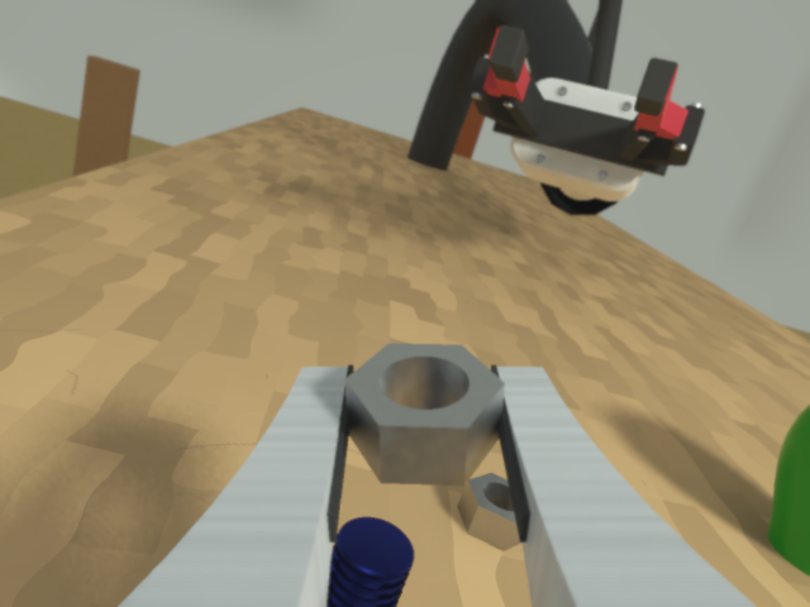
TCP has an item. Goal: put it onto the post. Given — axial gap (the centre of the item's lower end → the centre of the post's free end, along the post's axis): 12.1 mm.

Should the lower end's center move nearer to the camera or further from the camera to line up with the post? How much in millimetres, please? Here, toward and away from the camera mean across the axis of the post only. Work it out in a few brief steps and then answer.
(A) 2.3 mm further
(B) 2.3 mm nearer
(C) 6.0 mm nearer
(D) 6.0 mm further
Lower end at x=423, y=437, post at x=376, y=543
Gap along the axis ≈ 12.1 mm
Pushed straight on, it lands at x=395, y=516
Its miss has a component of 31.6 px further from the camera
Scale that way ≈ 5.31 px/mm
Offset = 31.6 / 5.31 = 6.0 mm
=> C
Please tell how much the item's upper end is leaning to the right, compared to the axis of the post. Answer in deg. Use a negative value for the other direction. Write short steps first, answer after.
Lower end at x=423, y=437
10 mm back along its center line: x=424, y=370
If it were straight, that would be at x=449, y=366
The difference has a component of 21.5 px to the left
At about 8.67 px/mm, that's 21.5 / 8.67 = 2.5 mm
Its upper end leans asin(2.5 / 10) = 14° that way, so its lower end points to the right
=> -14
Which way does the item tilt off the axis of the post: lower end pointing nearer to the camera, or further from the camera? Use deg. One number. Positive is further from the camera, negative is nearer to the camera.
13
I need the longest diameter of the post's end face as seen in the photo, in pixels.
80 px
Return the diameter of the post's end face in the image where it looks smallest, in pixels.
55 px
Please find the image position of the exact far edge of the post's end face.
x=385, y=519
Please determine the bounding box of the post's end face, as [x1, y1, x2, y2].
[338, 515, 414, 574]
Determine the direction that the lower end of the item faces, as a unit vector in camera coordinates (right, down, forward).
[0.00, 0.88, 0.48]
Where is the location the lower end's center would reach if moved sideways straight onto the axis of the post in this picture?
x=406, y=459
